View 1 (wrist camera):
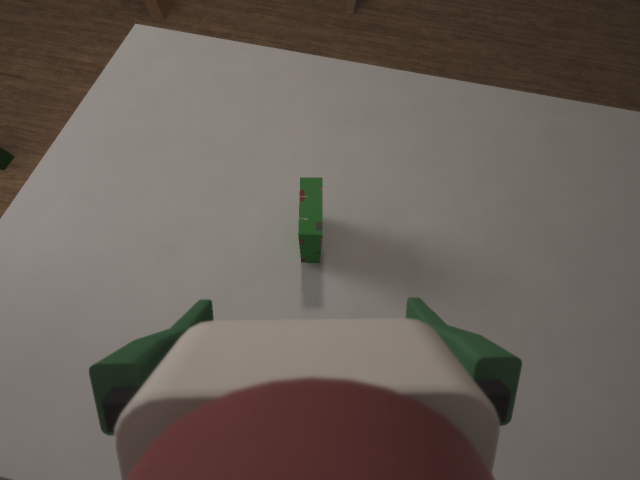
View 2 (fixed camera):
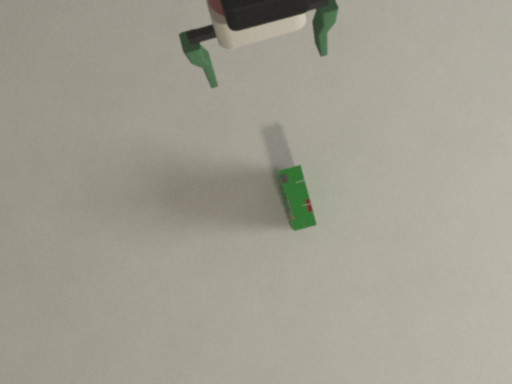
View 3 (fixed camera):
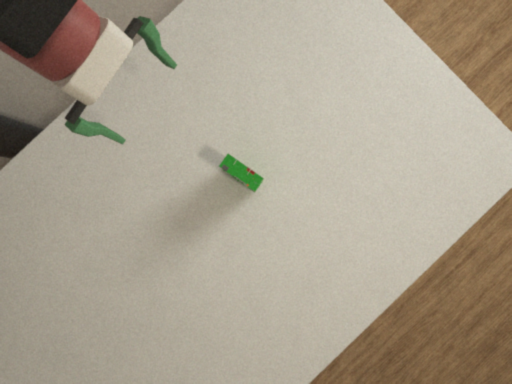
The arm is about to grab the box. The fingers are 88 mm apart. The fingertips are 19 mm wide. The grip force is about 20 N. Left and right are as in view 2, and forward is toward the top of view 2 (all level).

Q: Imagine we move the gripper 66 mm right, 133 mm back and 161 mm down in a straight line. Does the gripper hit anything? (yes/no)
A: yes
